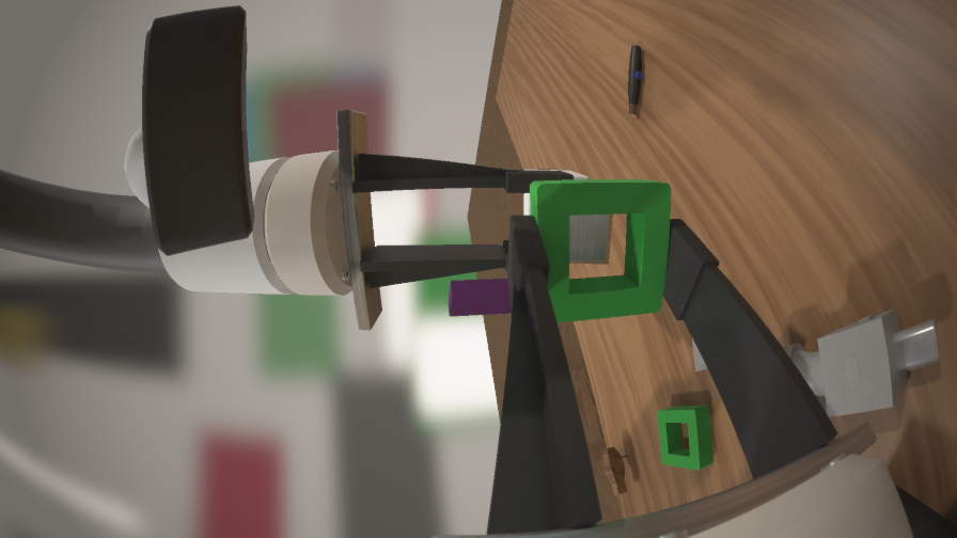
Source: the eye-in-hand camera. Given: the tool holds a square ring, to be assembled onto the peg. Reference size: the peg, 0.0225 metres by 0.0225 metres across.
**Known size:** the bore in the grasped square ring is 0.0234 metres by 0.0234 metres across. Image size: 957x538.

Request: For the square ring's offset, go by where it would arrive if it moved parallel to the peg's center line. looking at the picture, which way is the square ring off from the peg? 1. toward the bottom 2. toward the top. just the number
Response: 1
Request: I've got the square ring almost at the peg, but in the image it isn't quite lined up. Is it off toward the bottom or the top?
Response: bottom
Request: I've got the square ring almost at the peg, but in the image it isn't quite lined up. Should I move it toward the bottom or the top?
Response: top
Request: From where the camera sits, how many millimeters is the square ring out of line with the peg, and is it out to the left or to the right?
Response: 3.7 mm, to the right
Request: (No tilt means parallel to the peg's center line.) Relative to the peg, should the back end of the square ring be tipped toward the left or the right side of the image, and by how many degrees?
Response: Toward the left side, 6 degrees
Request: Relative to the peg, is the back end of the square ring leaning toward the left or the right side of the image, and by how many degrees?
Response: Toward the right side, 6 degrees
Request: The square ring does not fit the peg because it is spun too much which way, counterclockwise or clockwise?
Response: counterclockwise
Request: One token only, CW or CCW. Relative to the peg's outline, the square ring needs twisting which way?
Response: CW
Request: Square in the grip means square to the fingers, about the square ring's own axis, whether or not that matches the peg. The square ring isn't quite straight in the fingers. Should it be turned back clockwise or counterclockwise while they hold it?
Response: It should be turned back clockwise, 3 degrees.
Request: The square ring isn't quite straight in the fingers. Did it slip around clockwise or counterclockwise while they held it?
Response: It slipped around counterclockwise, 3 degrees.
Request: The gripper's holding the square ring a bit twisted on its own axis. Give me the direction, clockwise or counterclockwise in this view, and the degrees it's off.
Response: Counterclockwise, 3°
